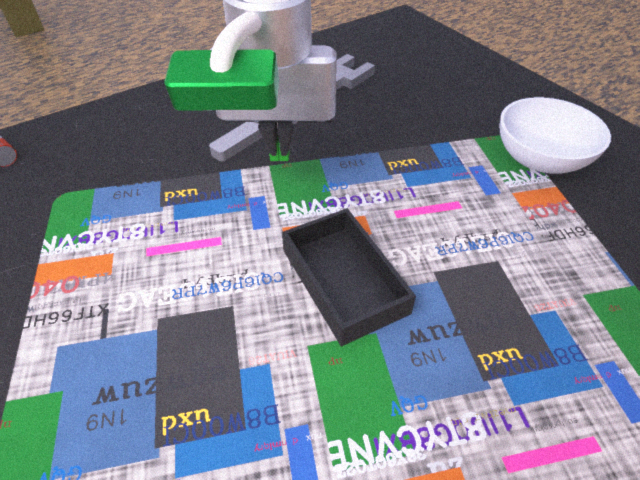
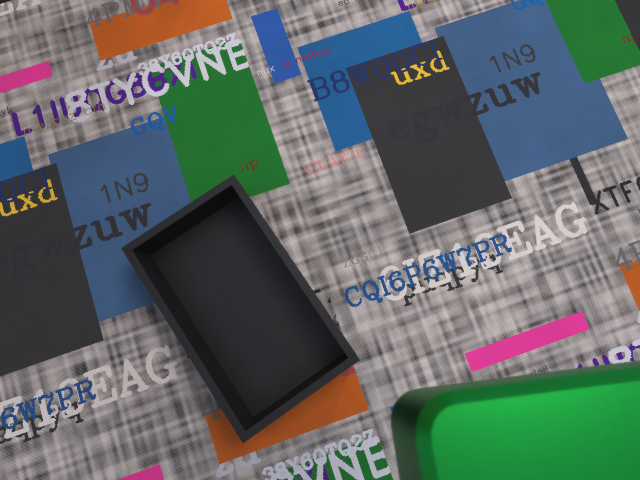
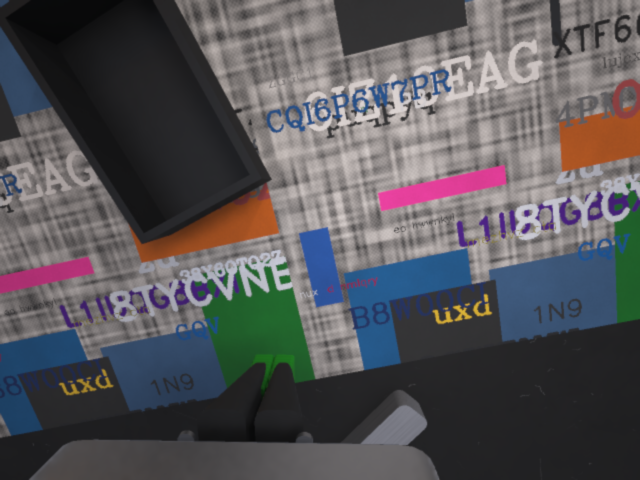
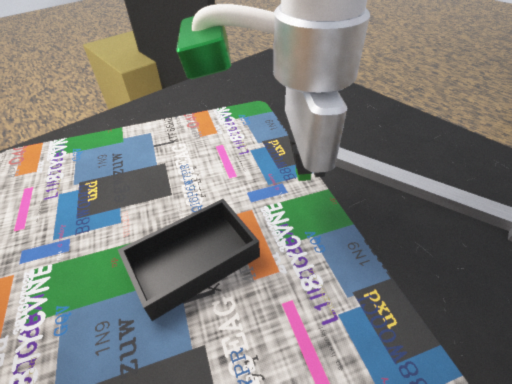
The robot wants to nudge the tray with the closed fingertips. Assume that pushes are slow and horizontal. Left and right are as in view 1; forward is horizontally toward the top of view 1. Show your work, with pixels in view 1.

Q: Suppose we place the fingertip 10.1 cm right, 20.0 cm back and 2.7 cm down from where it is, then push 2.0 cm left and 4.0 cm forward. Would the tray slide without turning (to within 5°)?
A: Center of mass: [344, 274]
Path: [402, 353] to [371, 308]
The line of the push goes through the center of mass.
That leaves almost no lever to turn it.
Answer: Yes
